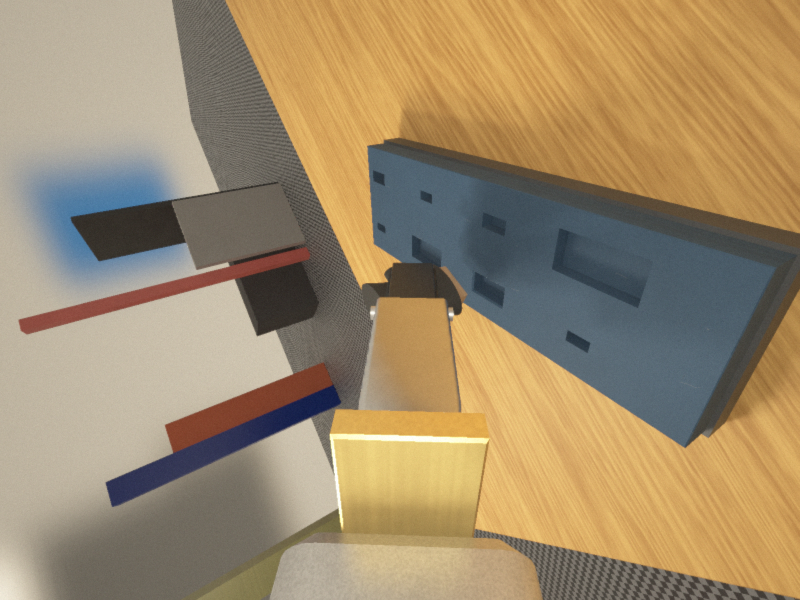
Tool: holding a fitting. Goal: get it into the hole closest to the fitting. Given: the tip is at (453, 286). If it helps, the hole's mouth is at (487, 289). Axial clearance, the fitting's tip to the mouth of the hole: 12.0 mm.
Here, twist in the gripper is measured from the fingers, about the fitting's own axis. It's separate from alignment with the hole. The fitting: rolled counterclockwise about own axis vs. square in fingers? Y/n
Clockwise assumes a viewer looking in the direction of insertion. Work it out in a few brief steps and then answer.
Across its tip, its midline runs from (443, 272) to (464, 300)
Square in the fingers, that would run from (442, 278) to (466, 293)
So it's rolled about 25° clockwise
Final answer: no

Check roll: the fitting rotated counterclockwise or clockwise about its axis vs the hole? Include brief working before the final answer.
Across its tip, its midline runs from (443, 272) to (464, 300)
Matched to the hole, that would run from (442, 278) to (466, 293)
So it's rolled about 25° clockwise
Final answer: clockwise

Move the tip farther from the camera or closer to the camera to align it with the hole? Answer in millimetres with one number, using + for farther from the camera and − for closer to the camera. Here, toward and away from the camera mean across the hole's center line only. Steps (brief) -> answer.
Tip at (453, 286), hole at (487, 289)
Gap along the axis ≈ 12.0 mm
Pushed straight in, it lands at (471, 279)
Its miss has a component of 11.0 px farther from the camera
Scale that way ≈ 1.22 px/mm
Offset = 11.0 / 1.22 = 9.0 mm
Final answer: -9.0

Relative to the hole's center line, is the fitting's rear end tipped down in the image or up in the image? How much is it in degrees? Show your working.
Tip at (453, 286)
10 mm back along its center line: (438, 291)
If it were straight, that would be at (438, 291)
The difference has a component of 0.4 px up in the image
At about 2.01 px/mm, that's 0.4 / 2.01 = 0.2 mm
Its rear end leans asin(0.2 / 10) = 1° that way, so its tip points down in the image
Final answer: 1° up

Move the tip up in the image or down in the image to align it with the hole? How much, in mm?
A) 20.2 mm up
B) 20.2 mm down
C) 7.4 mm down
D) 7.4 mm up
C

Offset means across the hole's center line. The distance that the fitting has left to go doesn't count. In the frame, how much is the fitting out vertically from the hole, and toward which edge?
7.4 mm, toward the top edge

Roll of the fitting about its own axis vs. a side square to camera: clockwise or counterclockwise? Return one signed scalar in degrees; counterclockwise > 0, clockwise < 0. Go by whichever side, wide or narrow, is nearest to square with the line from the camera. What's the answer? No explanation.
30

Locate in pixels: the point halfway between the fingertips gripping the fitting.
(412, 297)

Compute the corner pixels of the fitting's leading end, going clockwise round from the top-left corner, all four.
(446, 266), (467, 294), (461, 305), (440, 278)

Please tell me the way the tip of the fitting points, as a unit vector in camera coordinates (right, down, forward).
[0.84, -0.27, 0.47]

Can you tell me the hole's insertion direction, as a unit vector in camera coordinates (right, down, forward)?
[0.84, -0.30, 0.45]
